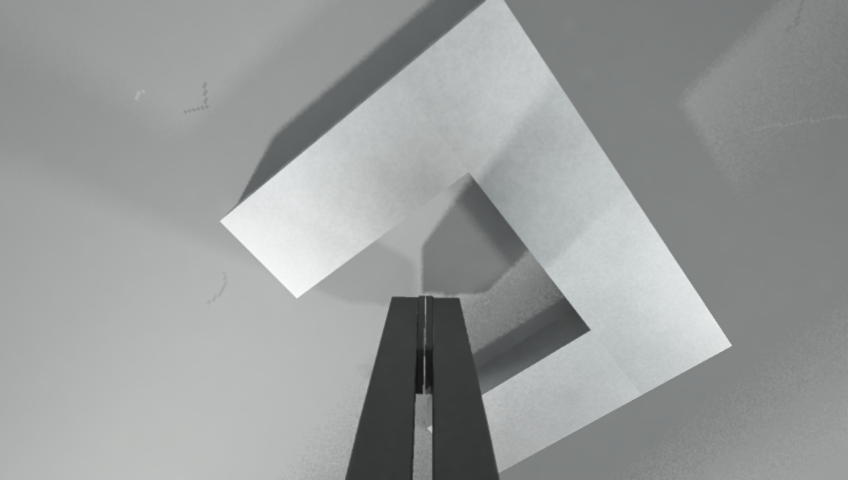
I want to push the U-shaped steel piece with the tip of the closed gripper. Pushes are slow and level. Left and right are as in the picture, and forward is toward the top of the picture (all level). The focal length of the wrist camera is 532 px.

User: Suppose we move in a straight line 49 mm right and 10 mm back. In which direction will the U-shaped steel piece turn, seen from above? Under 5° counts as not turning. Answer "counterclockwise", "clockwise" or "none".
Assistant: counterclockwise

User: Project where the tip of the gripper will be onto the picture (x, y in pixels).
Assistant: [609, 349]

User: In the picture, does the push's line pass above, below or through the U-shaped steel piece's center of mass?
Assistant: Below it
